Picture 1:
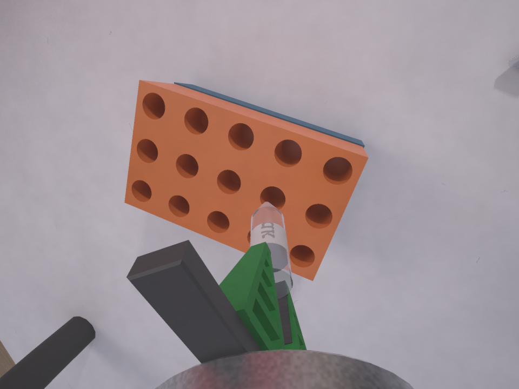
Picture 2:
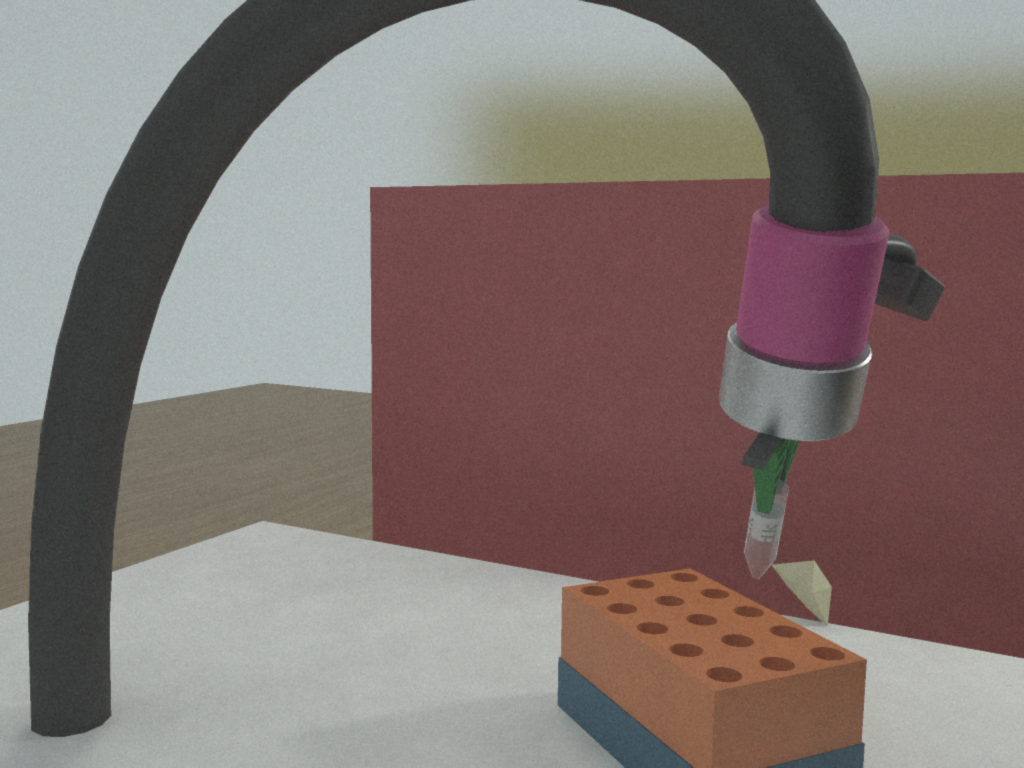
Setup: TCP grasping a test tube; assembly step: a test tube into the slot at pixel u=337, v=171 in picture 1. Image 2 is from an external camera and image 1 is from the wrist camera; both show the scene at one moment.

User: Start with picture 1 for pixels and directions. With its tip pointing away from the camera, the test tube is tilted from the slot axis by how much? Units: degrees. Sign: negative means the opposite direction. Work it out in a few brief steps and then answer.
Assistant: Tip at [266, 204]
30 mm back along its center line: [268, 235]
If it were straight, that would be at [252, 224]
The difference has a component of 5.4 px away from the camera
At about 1.71 px/mm, that's 5.4 / 1.71 = 3.2 mm
Its back end leans asin(3.2 / 30) = 6° that way, so its tip points towards the camera
So: -6
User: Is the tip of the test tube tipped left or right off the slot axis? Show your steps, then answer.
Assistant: Tip at [266, 204]
30 mm back along its center line: [268, 235]
If it were straight, that would be at [252, 224]
The difference has a component of 17.9 px right
At about 1.93 px/mm, that's 17.9 / 1.93 = 9.3 mm
Its back end leans asin(9.3 / 30) = 18° that way, so its tip points left
So: Left
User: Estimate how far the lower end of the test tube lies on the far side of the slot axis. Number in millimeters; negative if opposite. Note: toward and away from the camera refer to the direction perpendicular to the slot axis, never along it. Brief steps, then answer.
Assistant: Picture 1: tip at [266, 204], slot at [337, 171]
Picture 2: tip at [756, 576], slot at [827, 653]
Let g be the gap along the axis, d the offset away from picture 1's camera, and s the offset to the right in picture 1
s ≈ -33.5 mm
In picture 1 it looks 21.0 mm out along the axis: 0.22 g + 0.9 d + 0.37 s = 21.0
In picture 2 it looks 38.5 mm out along the axis: 0.93 g - 0.24 d - 0.28 s = 38.5
Solving: g = 38.5 mm, d = 27.7 mm
So: 27.7
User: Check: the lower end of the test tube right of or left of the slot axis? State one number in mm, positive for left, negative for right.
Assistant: 33.5
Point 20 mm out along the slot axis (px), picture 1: [337, 178]
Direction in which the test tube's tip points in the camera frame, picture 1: [-0.01, -0.49, 0.87]
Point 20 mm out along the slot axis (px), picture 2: [829, 620]
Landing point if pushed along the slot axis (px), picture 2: [753, 639]
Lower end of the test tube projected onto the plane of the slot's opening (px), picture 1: [279, 187]
